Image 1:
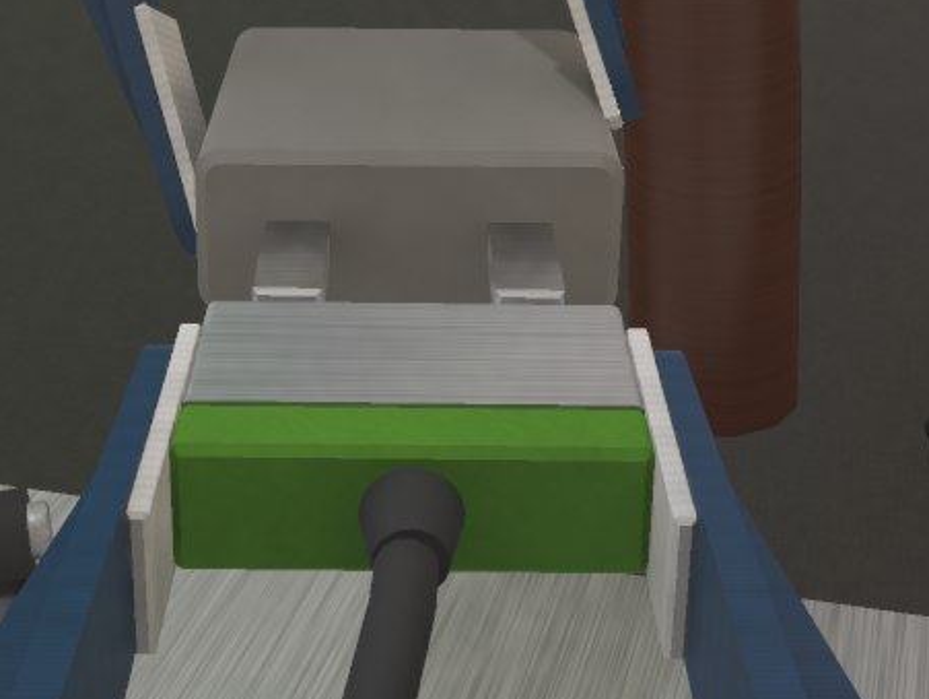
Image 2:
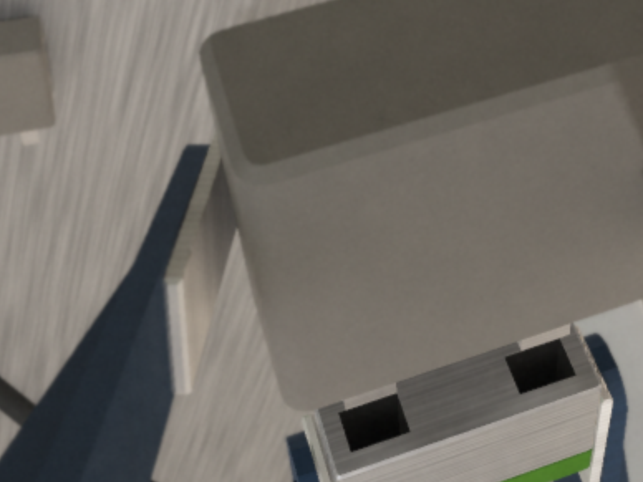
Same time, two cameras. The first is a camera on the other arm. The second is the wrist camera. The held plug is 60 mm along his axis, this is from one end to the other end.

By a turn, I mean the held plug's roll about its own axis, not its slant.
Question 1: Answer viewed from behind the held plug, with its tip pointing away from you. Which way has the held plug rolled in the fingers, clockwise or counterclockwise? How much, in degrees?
Counterclockwise, 20°
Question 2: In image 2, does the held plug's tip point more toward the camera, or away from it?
Away
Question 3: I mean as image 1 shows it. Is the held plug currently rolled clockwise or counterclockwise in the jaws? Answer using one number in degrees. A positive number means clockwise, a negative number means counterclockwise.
20
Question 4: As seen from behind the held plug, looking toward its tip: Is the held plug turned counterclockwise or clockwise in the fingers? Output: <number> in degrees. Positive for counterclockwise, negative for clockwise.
20
